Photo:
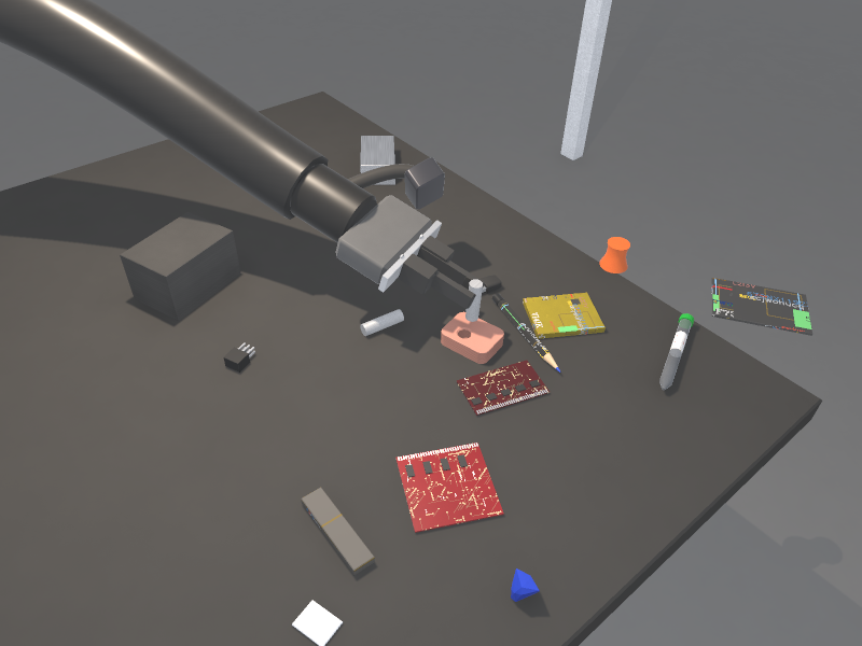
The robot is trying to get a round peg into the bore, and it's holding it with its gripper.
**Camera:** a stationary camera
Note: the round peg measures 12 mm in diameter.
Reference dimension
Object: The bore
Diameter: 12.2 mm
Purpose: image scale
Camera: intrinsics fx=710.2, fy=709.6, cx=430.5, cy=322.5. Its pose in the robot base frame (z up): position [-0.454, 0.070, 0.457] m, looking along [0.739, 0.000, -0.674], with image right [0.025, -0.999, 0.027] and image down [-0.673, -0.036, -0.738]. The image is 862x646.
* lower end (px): [471, 317]
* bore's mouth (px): [464, 332]
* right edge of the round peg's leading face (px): [478, 317]
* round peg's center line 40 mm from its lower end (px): [476, 284]
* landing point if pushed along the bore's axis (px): [471, 323]
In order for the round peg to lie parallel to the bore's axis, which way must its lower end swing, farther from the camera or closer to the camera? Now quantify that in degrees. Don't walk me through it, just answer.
closer, 1°
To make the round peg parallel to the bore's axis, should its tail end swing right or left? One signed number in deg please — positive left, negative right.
2
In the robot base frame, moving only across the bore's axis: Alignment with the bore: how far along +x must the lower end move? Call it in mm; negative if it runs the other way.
-13.0
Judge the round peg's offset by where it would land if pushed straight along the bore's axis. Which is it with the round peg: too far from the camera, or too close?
Too far from the camera, 13.5 mm.
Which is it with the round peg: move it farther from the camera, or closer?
Move it closer to the camera, 13.5 mm.
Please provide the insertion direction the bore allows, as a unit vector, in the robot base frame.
[0.00, 0.00, -1.00]
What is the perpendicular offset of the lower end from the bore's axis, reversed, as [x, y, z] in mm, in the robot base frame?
[-13.0, 6.4, 0.0]
